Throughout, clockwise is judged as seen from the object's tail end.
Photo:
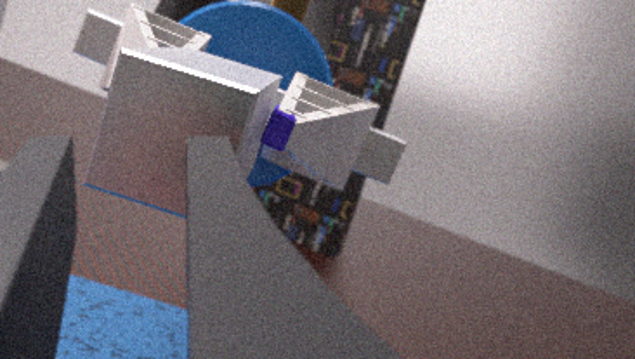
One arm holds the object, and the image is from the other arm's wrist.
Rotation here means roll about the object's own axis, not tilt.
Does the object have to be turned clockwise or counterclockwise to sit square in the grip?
Counterclockwise
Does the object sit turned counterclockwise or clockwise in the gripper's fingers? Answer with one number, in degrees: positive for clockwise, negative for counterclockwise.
6
